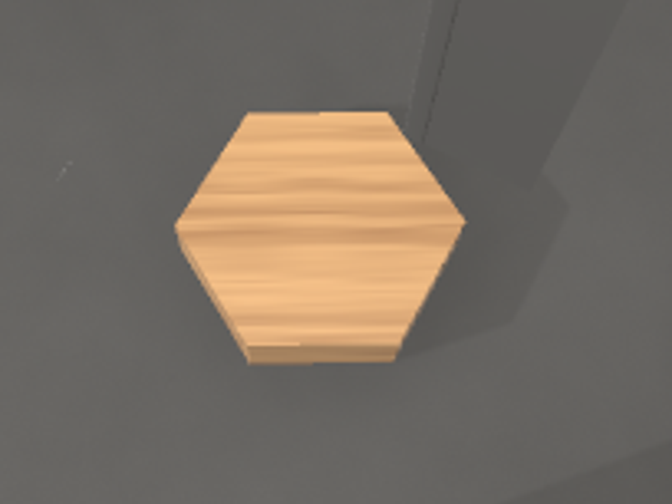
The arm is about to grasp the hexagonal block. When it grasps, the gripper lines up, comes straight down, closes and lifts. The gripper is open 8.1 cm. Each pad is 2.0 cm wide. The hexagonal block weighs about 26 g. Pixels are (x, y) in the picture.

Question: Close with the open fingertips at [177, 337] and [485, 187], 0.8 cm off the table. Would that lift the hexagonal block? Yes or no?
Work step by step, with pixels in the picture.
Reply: Way in: clear.
The fingers overlap it by 0.7 cm from their tips.
Width at the pads: 5.8 cm
Once gripped, the pads press on it head-on.
Weight: about 26 g
Center of mass: [319, 236], 0.8 cm horizontally from the middle of where it's gripped
The pads can hold that.
Answer: Yes
